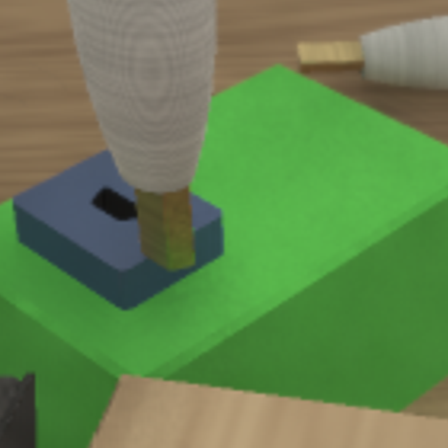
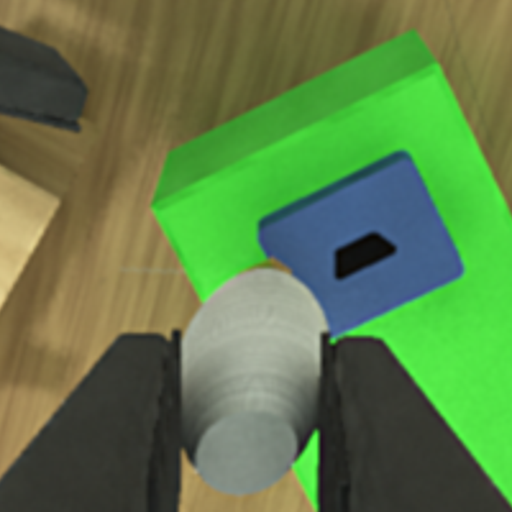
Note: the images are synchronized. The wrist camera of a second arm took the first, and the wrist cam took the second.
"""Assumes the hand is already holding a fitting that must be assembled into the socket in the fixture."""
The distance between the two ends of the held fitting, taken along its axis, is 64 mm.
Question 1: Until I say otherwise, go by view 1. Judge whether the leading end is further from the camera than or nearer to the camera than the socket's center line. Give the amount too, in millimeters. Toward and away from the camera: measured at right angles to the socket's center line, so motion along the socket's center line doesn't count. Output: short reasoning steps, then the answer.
View 1: leading end at (164, 256), socket at (116, 205)
View 2: leading end at (259, 275), socket at (361, 253)
Let g be the gap along the axis, d the offset away from view 1's camera, and s the offset to the right in view 1
s ≈ 5.5 mm
In view 1 it looks -6.7 mm out along the axis: 0.82 g + 0.57 d - 0.01 s = -6.7
In view 2 it looks -13.5 mm across the axis (right is positive): 0.92 d - 0.4 s = -13.5
Solving: g = 0.4 mm, d = -12.3 mm
Answer: 12.3 mm nearer

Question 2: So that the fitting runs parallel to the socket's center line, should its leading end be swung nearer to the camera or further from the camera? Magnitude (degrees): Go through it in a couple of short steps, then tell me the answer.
Leading end at (164, 256)
30 mm back along its center line: (144, 39)
If it were straight, that would be at (150, 37)
The difference has a component of 1.7 px nearer to the camera
At about 4.39 px/mm, that's 1.7 / 4.39 = 0.4 mm
Its rear end leans asin(0.4 / 30) = 1° that way, so its leading end points further from the camera
Answer: 1° nearer

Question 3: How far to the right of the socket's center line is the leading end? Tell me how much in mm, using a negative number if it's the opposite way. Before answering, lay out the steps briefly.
Leading end at (164, 256), socket at (116, 205)
Gap along the axis ≈ 0.5 mm
Pushed straight in, it lands at (164, 260)
Its miss has a component of 43.6 px to the right
Scale that way ≈ 7.97 px/mm
Offset = 43.6 / 7.97 = 5.5 mm
Answer: 5.5

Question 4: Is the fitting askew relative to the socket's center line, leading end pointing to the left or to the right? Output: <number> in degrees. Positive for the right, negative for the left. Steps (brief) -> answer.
Leading end at (164, 256)
30 mm back along its center line: (144, 39)
If it were straight, that would be at (150, 37)
The difference has a component of 5.3 px to the left
At about 9.18 px/mm, that's 5.3 / 9.18 = 0.6 mm
Its rear end leans asin(0.6 / 30) = 1° that way, so its leading end points to the right
Answer: 1

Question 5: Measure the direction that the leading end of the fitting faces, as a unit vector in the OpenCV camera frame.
[0.02, 0.76, 0.65]

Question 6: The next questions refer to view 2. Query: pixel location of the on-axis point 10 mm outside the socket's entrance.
(365, 274)

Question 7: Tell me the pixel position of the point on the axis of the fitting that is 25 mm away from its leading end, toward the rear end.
(255, 330)

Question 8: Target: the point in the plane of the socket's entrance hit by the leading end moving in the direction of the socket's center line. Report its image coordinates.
(259, 274)
